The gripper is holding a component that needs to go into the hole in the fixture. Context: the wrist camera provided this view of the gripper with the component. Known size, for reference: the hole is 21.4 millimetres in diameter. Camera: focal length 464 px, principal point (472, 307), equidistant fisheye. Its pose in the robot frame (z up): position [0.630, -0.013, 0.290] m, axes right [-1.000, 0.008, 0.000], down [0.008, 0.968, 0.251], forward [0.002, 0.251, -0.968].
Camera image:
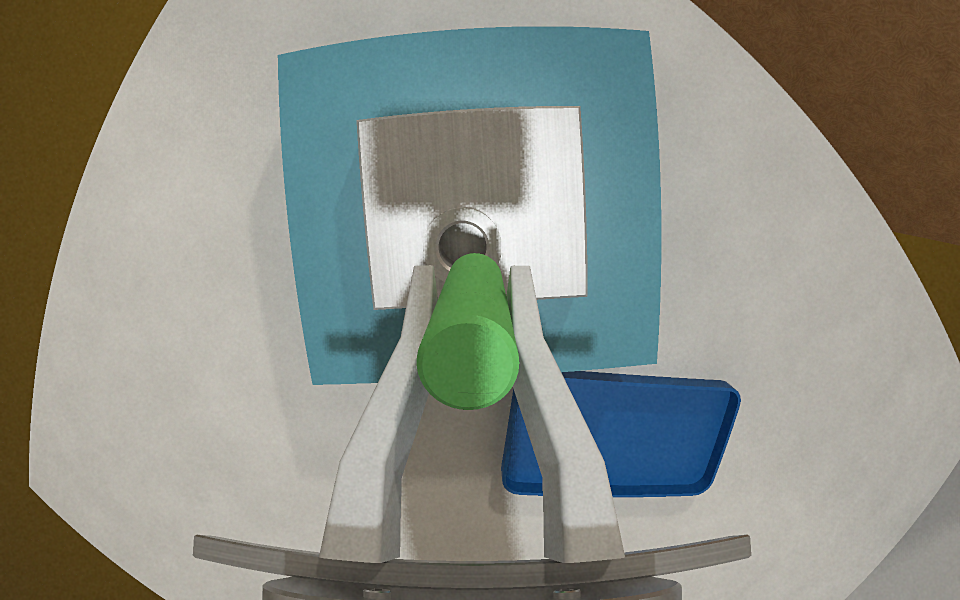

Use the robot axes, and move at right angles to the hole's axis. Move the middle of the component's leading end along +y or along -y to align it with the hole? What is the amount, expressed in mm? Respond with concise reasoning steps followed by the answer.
Move right ≈ -5.3 mm, along [-1.00, 0.01, 0.00]
Move toward the bottom of the picture ≈ -6.3 mm, along [0.01, 1.00, 0.00]
y: -5.3 × 0.01 + -6.3 × 1.0 = -6.4 mm
Answer: -y, 6.4 mm
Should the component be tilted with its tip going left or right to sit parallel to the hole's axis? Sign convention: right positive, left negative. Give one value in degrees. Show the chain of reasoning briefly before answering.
Tip at (475, 279)
50 mm back along its center line: (471, 317)
If it were straight, that would be at (476, 317)
The difference has a component of 4.5 px left
At about 3.96 px/mm, that's 4.5 / 3.96 = 1.1 mm
Its back end leans asin(1.1 / 50) = 1° that way, so its tip points right
Answer: -1
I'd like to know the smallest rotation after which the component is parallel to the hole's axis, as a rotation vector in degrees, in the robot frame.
[0, -1, 0]
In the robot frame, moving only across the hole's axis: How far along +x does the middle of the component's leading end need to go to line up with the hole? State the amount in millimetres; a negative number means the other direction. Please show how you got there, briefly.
Move right ≈ -5.3 mm, along [-1.00, 0.01, 0.00]
Move toward the bottom of the picture ≈ -6.3 mm, along [0.01, 1.00, 0.00]
x: -5.3 × -1.0 + -6.3 × 0.01 = 5.2 mm
Answer: 5.2
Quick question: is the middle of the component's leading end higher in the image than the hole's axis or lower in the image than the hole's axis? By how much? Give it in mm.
lower, 6.3 mm
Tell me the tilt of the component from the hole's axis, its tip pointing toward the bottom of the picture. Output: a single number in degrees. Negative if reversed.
0
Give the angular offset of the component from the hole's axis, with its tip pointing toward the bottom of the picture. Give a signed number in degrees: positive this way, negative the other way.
0
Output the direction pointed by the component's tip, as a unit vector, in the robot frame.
[-0.02, 0.00, -1.00]
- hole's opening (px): (462, 247)
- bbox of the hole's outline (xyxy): [438, 223, 486, 271]
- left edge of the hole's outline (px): (438, 247)
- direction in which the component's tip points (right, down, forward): [0.02, -0.25, 0.97]
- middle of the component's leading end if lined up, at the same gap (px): (460, 262)
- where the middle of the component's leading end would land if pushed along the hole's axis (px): (474, 261)
